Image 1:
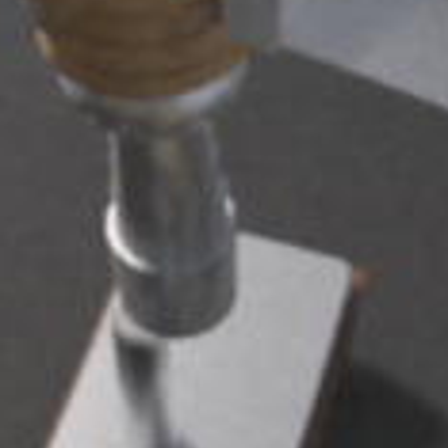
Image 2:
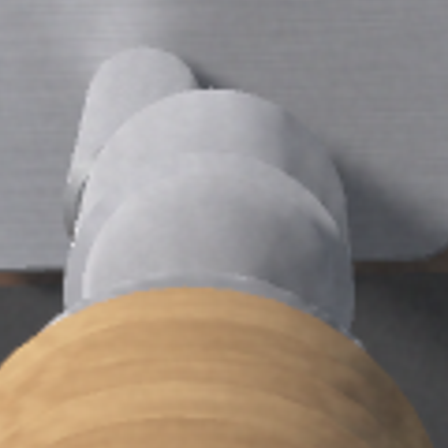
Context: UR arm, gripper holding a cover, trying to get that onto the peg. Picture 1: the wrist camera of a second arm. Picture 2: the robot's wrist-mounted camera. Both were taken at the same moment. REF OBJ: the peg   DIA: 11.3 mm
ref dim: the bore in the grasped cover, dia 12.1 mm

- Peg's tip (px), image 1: [141, 318]
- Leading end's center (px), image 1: [178, 288]
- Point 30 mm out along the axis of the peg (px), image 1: [132, 215]
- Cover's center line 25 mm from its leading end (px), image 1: [169, 201]
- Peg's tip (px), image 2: [132, 213]
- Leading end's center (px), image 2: [214, 221]
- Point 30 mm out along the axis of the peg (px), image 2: [120, 310]
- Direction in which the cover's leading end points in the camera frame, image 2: [0.00, -0.45, 0.89]
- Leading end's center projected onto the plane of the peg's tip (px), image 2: [214, 192]
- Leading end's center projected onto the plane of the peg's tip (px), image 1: [179, 321]
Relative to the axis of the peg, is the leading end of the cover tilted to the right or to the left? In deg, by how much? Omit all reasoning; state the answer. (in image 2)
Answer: 1° right
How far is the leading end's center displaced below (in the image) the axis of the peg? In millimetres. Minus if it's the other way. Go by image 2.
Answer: -1.7
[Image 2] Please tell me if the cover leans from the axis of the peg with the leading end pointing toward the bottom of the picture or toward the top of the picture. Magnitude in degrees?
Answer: 2° up
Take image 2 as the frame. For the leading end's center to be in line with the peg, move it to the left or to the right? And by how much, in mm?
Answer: 6.6 mm left
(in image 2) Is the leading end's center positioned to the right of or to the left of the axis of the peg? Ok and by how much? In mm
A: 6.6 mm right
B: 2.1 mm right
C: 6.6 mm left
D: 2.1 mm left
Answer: A
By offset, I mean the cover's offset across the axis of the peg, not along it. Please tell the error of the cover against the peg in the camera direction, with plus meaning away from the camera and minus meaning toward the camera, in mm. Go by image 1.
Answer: -1.0 mm
